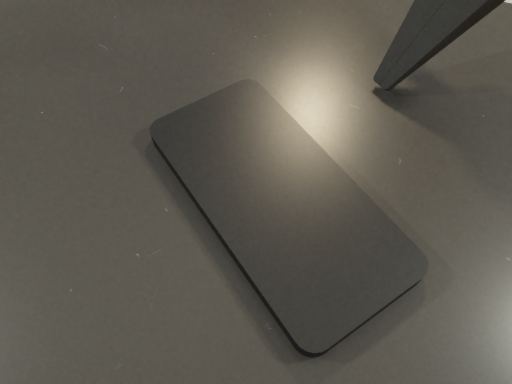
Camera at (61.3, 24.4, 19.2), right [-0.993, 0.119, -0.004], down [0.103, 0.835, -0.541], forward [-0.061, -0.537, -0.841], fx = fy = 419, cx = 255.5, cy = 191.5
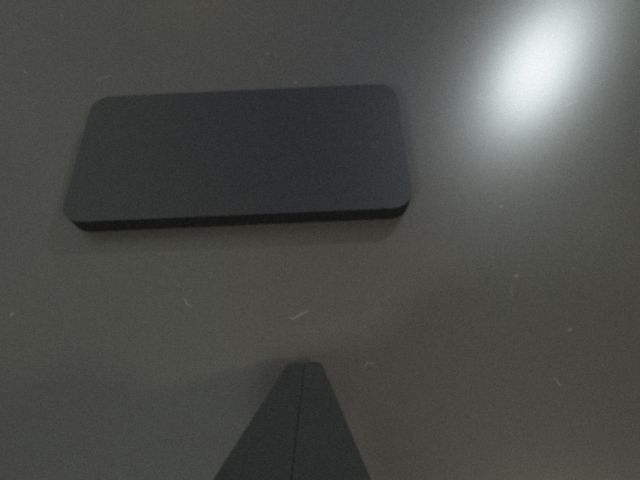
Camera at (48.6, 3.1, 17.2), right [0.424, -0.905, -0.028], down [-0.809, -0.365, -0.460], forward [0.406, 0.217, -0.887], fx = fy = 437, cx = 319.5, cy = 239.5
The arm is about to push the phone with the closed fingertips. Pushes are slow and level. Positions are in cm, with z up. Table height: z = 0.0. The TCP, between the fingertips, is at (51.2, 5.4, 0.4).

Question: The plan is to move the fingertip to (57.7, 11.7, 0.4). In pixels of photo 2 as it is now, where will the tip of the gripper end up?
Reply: (245, 179)

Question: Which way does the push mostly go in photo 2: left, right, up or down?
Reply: up

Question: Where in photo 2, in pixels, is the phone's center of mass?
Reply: (241, 153)

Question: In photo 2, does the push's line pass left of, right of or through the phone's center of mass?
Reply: Through it

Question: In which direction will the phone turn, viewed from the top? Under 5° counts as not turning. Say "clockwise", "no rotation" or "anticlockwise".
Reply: no rotation

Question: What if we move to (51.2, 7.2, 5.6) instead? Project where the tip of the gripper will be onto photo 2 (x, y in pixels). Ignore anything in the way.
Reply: (236, 302)
